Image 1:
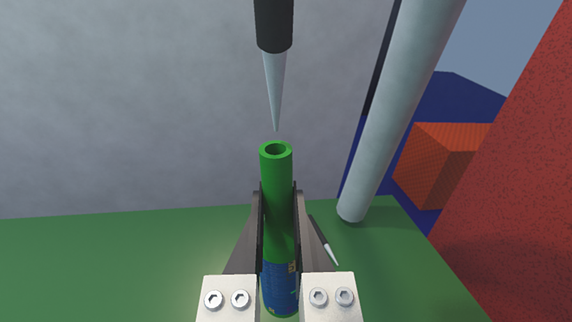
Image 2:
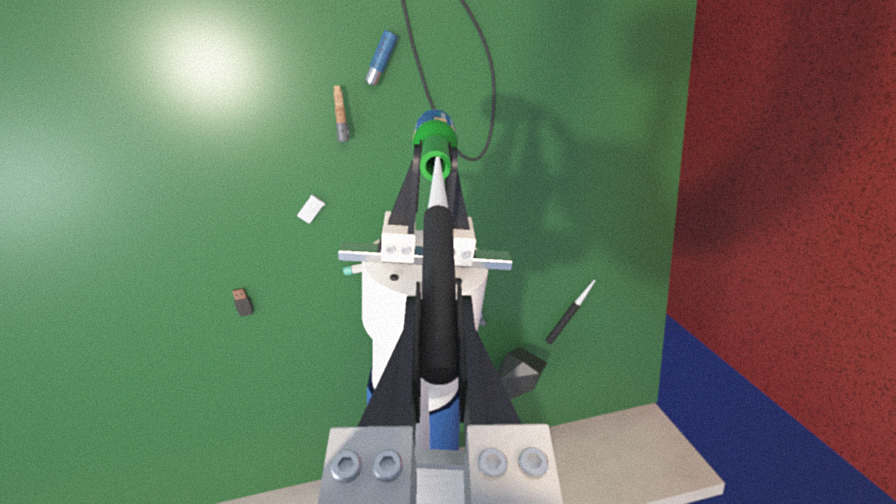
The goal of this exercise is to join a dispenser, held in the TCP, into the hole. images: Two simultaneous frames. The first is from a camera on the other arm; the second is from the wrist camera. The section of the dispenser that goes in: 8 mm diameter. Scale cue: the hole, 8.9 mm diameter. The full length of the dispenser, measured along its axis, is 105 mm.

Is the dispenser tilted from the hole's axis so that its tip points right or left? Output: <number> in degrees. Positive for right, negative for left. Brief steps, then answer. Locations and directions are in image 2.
Tip at (437, 158)
50 mm back along its center line: (438, 236)
If it were straight, that would be at (438, 190)
The difference has a component of 0.7 px left
At about 2.98 px/mm, that's 0.7 / 2.98 = 0.2 mm
Its rear end leans asin(0.2 / 50) = 0° that way
Answer: 0
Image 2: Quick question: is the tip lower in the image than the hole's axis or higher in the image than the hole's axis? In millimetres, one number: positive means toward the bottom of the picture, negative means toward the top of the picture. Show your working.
Tip at (437, 158), hole at (435, 166)
Gap along the axis ≈ 5.8 mm
Pushed straight in, it lands at (437, 155)
Its miss has a component of 10.7 px toward the top of the picture
Scale that way ≈ 2.27 px/mm
Offset = 10.7 / 2.27 = 4.7 mm
Answer: -4.7
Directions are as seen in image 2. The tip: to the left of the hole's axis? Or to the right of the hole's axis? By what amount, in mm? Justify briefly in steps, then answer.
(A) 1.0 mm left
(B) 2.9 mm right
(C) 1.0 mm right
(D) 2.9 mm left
Tip at (437, 158), hole at (435, 166)
Gap along the axis ≈ 5.8 mm
Pushed straight in, it lands at (437, 155)
Its miss has a component of 2.3 px right
Scale that way ≈ 2.28 px/mm
Offset = 2.3 / 2.28 = 1.0 mm
Answer: C
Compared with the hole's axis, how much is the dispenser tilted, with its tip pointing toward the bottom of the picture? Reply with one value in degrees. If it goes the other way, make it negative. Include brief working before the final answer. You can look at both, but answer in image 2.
Tip at (437, 158)
50 mm back along its center line: (438, 236)
If it were straight, that would be at (438, 190)
The difference has a component of 48.1 px toward the bottom of the picture
At about 2.83 px/mm, that's 48.1 / 2.83 = 17.0 mm
Its rear end leans asin(17.0 / 50) = 20° that way, so its tip points toward the top of the picture
Answer: -20
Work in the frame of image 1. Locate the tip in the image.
(276, 130)
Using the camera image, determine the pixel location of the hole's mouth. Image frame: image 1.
(275, 148)
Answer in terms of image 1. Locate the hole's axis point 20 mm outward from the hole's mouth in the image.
(273, 102)
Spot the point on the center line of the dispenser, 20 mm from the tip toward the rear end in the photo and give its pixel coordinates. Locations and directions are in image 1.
(275, 92)
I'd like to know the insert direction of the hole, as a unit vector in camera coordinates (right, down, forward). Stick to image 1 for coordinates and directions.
[0.02, 0.82, 0.58]
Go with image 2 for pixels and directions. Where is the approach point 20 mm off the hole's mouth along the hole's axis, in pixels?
(435, 177)
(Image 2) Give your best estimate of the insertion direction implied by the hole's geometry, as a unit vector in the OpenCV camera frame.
[-0.03, -0.40, 0.92]
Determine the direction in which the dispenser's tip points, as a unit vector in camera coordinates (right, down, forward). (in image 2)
[-0.02, -0.69, 0.73]
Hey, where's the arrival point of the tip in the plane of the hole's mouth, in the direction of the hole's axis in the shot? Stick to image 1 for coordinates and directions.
(276, 142)
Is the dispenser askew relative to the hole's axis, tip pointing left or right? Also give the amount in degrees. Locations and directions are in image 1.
1 deg left
